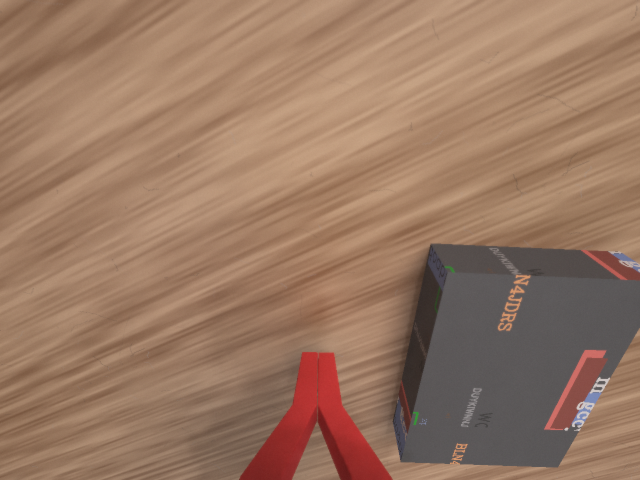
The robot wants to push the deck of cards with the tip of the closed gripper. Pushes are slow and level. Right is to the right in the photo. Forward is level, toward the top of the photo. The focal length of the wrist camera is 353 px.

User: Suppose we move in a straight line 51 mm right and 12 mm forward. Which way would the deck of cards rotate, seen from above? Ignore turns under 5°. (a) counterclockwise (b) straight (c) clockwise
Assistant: c

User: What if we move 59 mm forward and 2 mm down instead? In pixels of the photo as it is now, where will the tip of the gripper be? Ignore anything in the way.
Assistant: (317, 217)

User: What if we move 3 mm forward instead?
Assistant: (317, 354)
